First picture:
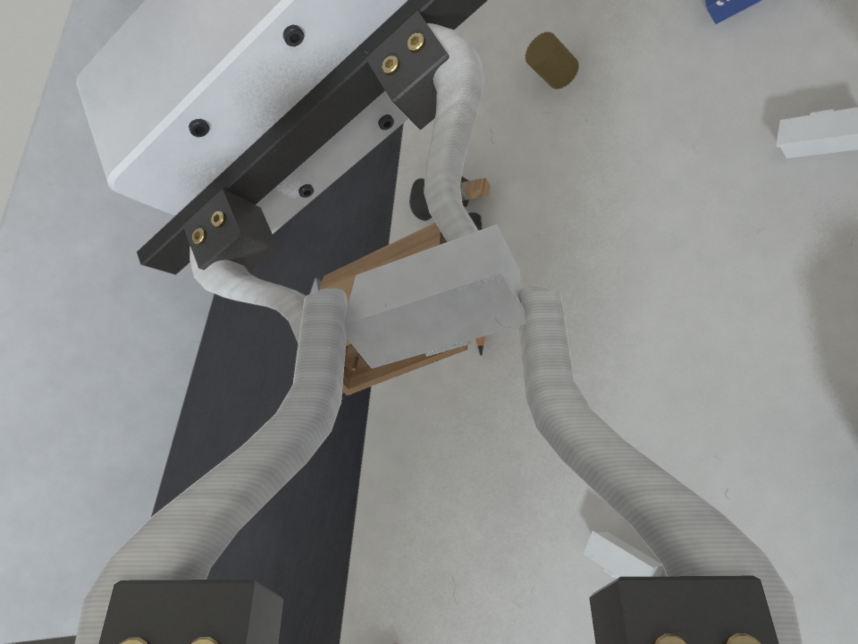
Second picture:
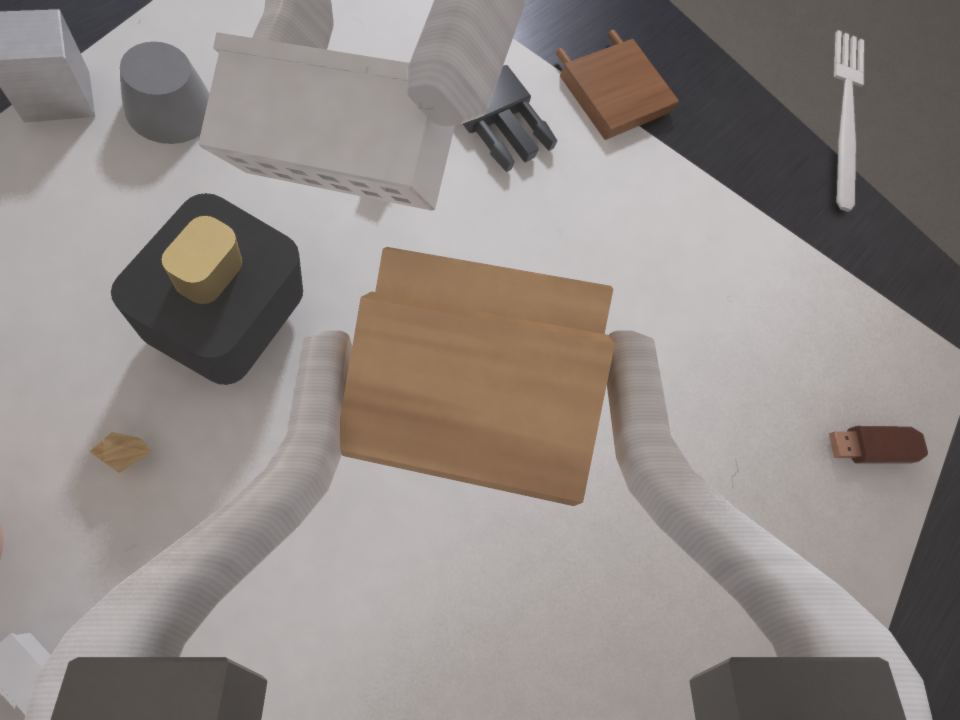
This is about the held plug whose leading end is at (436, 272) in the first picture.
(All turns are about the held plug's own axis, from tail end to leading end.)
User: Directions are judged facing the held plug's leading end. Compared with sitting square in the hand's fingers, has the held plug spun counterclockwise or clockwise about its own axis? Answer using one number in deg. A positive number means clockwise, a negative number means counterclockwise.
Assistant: 26
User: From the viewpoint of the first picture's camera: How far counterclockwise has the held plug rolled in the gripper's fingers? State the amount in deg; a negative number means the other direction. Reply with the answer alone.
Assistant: 26
